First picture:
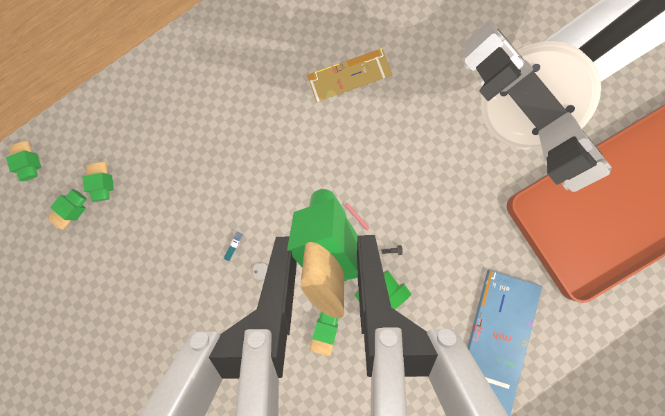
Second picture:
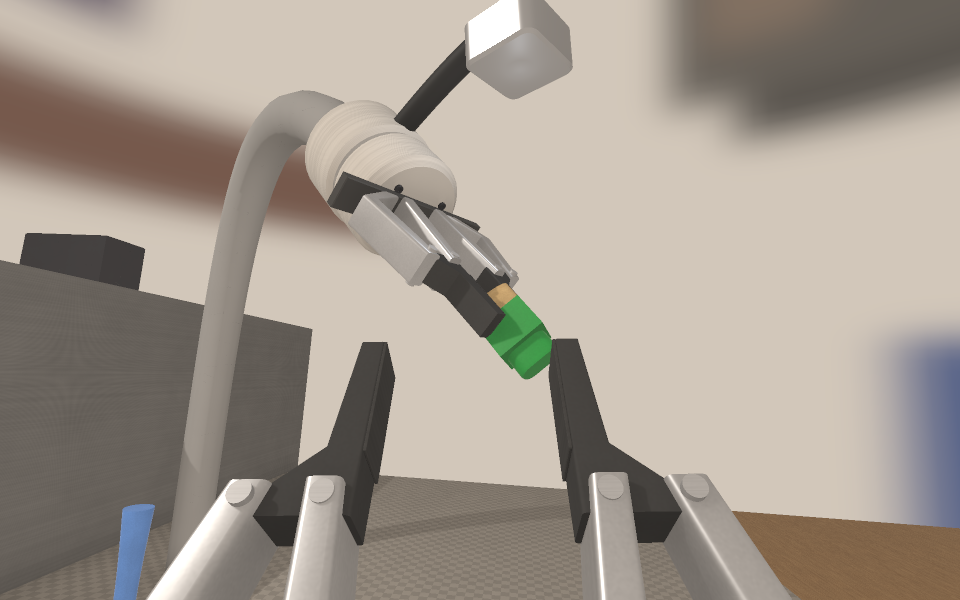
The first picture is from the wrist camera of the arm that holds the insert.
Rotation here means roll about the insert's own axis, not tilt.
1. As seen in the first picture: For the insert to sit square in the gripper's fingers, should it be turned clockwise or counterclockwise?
Clockwise
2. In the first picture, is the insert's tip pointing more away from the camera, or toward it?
Away
